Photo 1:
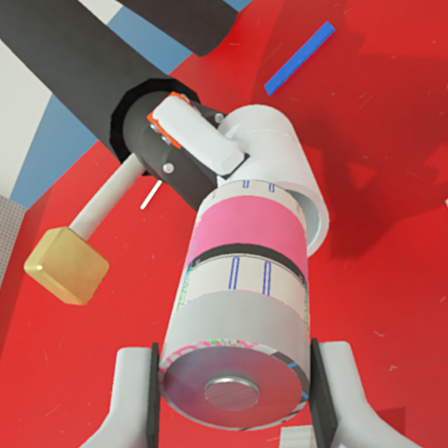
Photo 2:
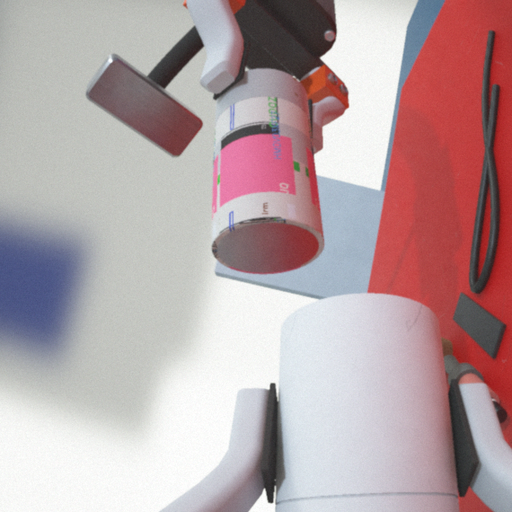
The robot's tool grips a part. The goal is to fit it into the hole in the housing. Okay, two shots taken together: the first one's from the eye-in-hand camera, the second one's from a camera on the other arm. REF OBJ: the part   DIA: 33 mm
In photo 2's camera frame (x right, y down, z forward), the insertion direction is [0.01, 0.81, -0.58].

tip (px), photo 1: [251, 225]
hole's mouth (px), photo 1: [276, 227]
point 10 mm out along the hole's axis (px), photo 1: [280, 244]
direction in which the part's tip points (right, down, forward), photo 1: [0.16, -0.54, 0.82]
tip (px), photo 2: [268, 250]
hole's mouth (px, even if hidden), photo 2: [360, 334]
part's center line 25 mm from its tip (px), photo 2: [264, 181]
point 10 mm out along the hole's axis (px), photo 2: [358, 300]
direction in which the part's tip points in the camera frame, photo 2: [0.10, 0.88, -0.47]
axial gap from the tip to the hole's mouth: 28.5 mm
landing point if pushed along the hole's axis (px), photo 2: [262, 339]
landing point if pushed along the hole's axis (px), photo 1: [242, 178]
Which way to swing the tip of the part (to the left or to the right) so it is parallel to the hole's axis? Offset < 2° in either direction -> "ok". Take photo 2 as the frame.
left
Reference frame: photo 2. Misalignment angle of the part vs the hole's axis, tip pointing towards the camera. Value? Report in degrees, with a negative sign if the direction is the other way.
-7.3
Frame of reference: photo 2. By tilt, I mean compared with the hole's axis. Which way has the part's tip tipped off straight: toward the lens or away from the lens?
Away from the lens, by 7.3°.
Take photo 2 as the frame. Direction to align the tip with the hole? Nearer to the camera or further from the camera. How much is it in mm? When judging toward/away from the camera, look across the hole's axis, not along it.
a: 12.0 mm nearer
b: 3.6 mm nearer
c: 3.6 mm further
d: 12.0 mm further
b
